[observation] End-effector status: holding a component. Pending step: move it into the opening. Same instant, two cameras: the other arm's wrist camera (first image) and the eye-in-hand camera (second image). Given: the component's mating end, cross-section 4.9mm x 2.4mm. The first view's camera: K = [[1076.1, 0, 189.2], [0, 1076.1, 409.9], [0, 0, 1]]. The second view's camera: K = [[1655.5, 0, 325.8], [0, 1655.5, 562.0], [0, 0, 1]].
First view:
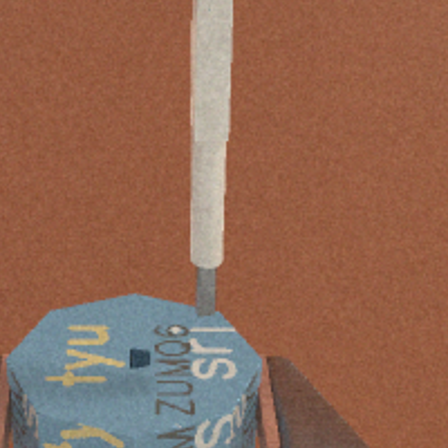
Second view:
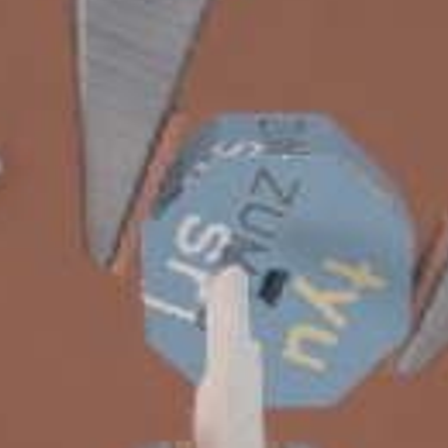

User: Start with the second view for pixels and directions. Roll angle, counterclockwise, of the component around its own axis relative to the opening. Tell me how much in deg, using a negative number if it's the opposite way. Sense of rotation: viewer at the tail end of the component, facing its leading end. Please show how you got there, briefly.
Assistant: Across its leading end, its midline runs from (217, 256) to (237, 263)
Matched to the opening, that would run from (217, 256) to (237, 264)
So it's rolled about 1° counterclockwise
Answer: 1
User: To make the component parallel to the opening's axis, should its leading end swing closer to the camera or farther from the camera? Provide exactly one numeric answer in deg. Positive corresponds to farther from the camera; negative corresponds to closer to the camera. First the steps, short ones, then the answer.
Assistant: Leading end at (227, 260)
30 mm back along its center line: (227, 413)
If it were straight, that would be at (240, 377)
The difference has a component of 35.0 px farther from the camera
At about 9.42 px/mm, that's 35.0 / 9.42 = 3.7 mm
Its tail end leans asin(3.7 / 30) = 7° that way, so its leading end points closer to the camera
Answer: 7
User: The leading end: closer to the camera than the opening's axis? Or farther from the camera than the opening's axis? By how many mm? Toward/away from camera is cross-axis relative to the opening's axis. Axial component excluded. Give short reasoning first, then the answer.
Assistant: The second view: leading end at (227, 260), opening at (272, 287)
The first view: leading end at (205, 309), opening at (139, 357)
Let g be the gap along the axis, d the offset away from the second view's camera, and s the offset to the right in the second view
s ≈ -4.7 mm
In the second view it looks -3.7 mm out along the axis: 0.39 g + 0.92 d + 0.03 s = -3.7
In the first view it looks 6.1 mm out along the axis: 0.83 g + 0.48 d - 0.28 s = 6.1
Solving: g = 10.6 mm, d = -8.4 mm
Answer: Closer, 8.4 mm
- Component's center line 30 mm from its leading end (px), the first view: (210, 63)
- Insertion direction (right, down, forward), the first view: [-0.03, 0.80, 0.59]
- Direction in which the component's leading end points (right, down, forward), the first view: [-0.01, 0.88, 0.48]
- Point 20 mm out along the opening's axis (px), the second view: (284, 358)
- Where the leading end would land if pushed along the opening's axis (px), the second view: (223, 226)
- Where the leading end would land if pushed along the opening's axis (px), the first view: (201, 377)
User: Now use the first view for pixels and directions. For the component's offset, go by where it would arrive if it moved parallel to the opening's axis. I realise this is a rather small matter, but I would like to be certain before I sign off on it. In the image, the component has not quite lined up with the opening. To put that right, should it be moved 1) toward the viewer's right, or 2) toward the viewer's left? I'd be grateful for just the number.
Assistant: 2
